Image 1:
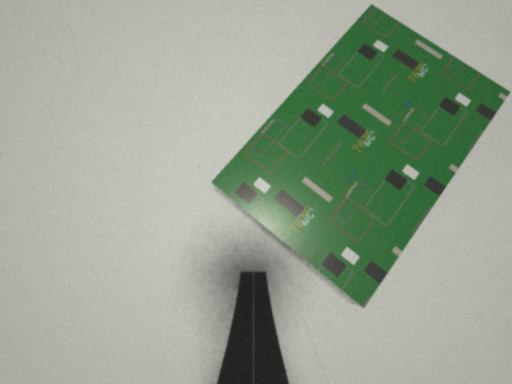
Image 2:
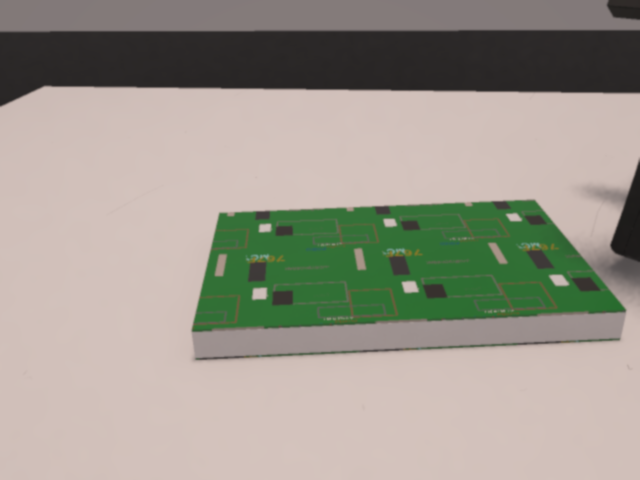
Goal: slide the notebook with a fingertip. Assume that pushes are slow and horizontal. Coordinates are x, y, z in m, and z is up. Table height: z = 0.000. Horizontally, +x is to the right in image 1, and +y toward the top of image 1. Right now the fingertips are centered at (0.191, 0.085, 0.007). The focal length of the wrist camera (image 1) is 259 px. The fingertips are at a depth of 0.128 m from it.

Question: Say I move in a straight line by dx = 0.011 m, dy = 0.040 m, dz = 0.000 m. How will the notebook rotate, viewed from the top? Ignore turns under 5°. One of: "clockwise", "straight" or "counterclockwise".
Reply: clockwise
